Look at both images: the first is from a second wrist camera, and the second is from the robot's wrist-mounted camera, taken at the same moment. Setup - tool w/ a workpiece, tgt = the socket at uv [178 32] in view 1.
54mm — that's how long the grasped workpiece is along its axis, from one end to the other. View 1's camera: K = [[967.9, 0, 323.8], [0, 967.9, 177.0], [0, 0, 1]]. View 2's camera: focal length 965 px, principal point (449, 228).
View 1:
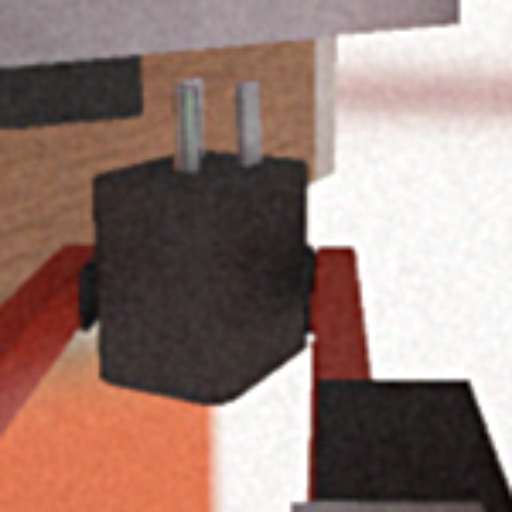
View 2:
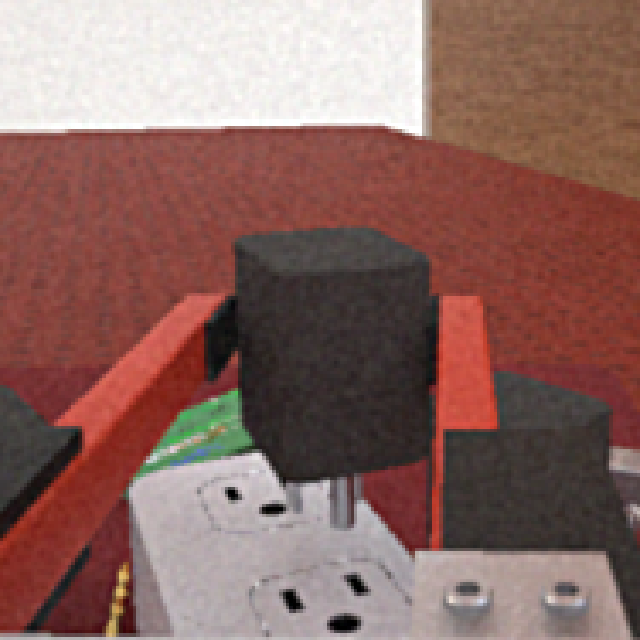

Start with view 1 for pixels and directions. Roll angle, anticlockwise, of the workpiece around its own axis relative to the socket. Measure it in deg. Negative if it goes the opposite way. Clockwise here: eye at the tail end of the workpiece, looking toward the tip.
0.0
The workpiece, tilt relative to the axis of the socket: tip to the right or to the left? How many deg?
0.0°
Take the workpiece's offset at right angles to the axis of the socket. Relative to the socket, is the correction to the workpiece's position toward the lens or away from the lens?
Toward the lens
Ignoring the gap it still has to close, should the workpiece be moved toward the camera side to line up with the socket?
Yes
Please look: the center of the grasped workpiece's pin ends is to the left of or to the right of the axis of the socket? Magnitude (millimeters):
4.2 mm right
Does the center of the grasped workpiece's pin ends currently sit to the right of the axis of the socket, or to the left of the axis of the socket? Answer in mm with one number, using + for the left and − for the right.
-4.2
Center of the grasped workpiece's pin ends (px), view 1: (203, 83)
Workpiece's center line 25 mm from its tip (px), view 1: (206, 216)
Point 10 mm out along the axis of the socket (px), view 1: (179, 93)
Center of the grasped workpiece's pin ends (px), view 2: (332, 513)
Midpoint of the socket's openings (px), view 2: (333, 606)
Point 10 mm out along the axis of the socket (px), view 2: (332, 556)
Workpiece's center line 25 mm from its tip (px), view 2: (330, 392)
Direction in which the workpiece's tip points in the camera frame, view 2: [-0.01, 0.98, 0.19]
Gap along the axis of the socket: 9.8 mm
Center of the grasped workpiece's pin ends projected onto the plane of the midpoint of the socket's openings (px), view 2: (333, 558)
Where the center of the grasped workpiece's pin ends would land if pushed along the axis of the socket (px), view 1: (202, 29)
